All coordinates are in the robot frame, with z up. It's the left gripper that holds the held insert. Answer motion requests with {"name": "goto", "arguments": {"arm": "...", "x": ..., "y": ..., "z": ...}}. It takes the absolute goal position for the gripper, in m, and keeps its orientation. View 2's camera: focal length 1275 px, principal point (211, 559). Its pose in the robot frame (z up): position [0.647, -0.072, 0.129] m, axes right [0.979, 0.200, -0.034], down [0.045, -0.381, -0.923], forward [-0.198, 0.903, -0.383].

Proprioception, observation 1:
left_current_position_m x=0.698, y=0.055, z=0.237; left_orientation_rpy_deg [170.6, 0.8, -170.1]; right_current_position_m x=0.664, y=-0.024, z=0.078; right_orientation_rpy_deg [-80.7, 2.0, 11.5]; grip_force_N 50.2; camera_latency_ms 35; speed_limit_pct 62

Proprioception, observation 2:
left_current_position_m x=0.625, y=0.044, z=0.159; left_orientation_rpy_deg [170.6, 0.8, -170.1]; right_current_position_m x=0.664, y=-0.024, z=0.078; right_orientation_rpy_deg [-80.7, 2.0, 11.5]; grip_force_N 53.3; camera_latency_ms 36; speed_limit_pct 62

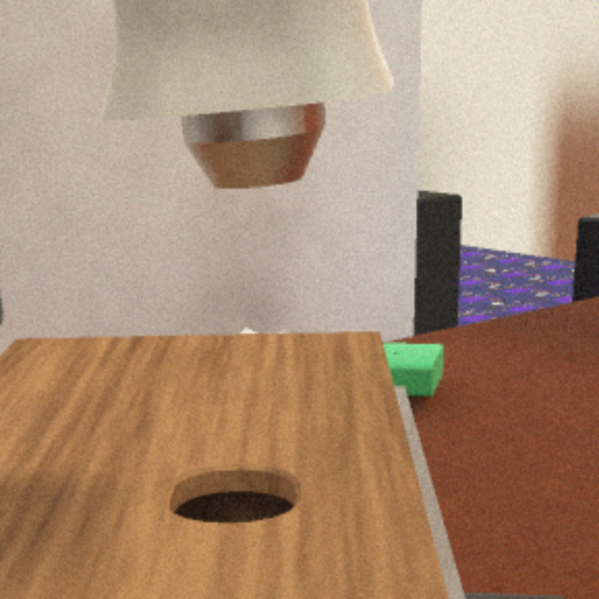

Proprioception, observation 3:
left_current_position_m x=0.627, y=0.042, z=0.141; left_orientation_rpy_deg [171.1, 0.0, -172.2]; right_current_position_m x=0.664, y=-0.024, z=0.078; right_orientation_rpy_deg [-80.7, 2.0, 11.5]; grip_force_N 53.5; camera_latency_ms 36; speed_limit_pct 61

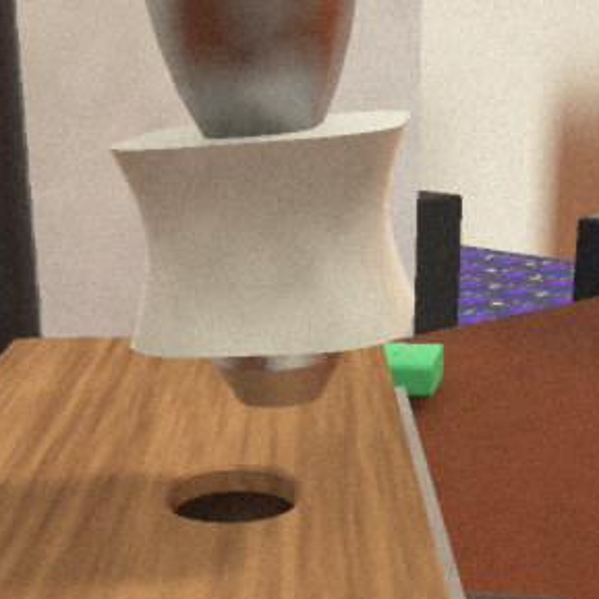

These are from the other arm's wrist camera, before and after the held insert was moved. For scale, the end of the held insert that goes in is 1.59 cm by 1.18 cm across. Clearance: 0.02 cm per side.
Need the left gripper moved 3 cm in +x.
{"name": "goto", "arguments": {"arm": "left", "x": 0.657, "y": 0.042, "z": 0.141}}
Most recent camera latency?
36 ms
